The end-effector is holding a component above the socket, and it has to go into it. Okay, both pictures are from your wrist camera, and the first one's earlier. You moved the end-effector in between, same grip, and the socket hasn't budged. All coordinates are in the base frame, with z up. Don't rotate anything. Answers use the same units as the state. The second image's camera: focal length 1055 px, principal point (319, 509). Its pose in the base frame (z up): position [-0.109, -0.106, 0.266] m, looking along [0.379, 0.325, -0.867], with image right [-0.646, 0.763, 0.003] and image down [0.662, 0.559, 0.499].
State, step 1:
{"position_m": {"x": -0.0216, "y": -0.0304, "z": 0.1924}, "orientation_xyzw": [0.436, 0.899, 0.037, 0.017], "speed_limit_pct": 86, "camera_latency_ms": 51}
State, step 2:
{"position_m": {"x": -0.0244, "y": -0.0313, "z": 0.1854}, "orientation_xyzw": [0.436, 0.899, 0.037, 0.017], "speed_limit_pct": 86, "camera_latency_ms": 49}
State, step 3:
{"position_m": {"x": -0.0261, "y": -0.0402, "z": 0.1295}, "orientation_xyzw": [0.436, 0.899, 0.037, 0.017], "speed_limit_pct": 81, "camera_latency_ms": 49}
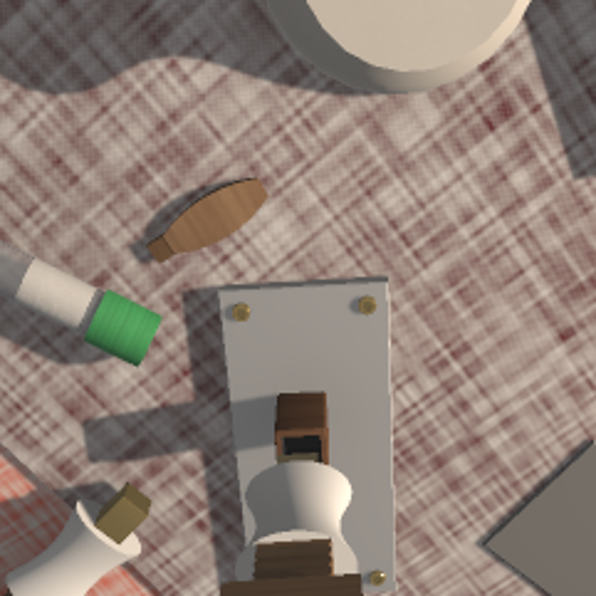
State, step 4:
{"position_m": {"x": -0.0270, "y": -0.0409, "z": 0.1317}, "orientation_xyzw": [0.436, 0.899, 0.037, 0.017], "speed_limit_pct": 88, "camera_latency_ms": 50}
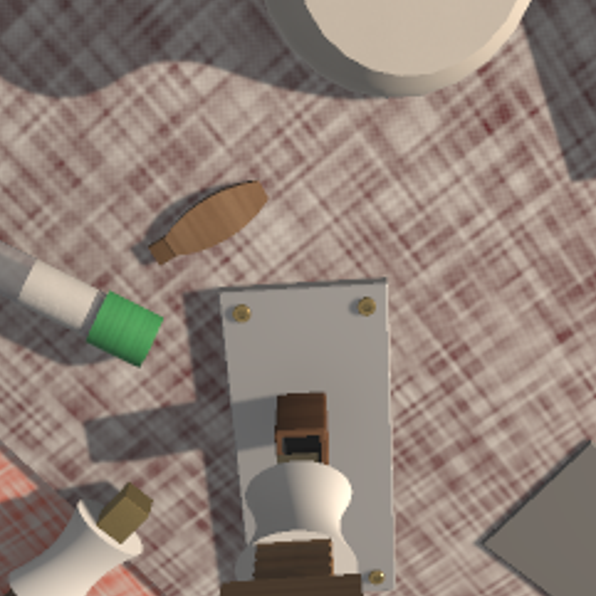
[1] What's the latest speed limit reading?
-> 88%
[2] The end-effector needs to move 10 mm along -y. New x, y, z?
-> {"x": -0.0270, "y": -0.0509, "z": 0.1317}
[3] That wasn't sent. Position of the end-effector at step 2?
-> {"x": -0.0244, "y": -0.0313, "z": 0.1854}
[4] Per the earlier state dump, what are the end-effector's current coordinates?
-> {"x": -0.0270, "y": -0.0409, "z": 0.1317}
